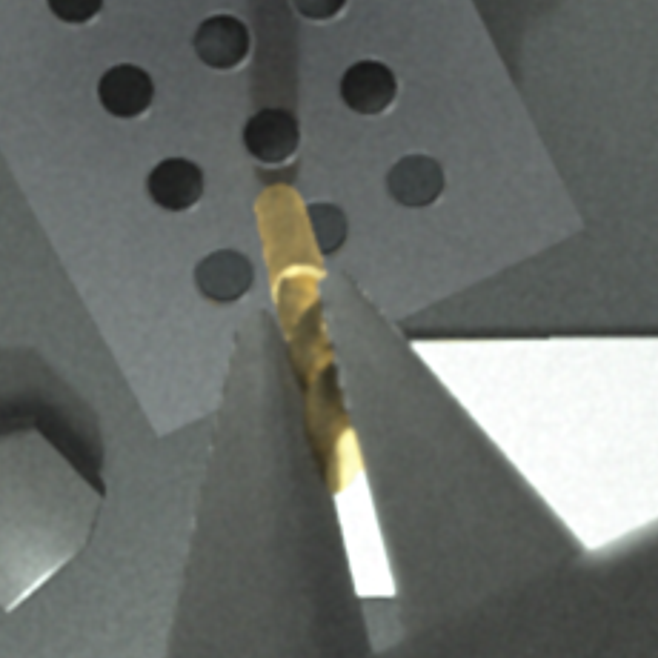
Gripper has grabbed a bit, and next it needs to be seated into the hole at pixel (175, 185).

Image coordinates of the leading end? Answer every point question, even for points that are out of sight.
(279, 206)

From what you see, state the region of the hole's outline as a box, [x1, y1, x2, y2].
[147, 157, 203, 212]

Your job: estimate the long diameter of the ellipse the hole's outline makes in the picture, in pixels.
56 px

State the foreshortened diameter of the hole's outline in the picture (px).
54 px

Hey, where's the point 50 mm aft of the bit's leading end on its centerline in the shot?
(322, 368)

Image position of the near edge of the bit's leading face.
(276, 187)

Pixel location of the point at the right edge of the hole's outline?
(203, 181)

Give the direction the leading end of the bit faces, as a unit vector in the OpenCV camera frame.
[0.00, -0.16, 0.99]

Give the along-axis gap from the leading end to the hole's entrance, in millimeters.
2.2 mm

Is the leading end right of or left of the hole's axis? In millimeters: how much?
right, 11.9 mm

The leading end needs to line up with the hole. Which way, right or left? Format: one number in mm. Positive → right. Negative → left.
-11.9

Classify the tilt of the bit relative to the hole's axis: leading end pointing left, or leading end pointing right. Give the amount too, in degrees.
left, 1 degree

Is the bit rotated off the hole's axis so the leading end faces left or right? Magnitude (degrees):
left, 1 degree

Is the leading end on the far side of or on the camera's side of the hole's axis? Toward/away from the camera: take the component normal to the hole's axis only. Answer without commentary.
far side

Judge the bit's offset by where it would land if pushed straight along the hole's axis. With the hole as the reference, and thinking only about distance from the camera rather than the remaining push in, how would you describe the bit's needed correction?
Closer to the camera
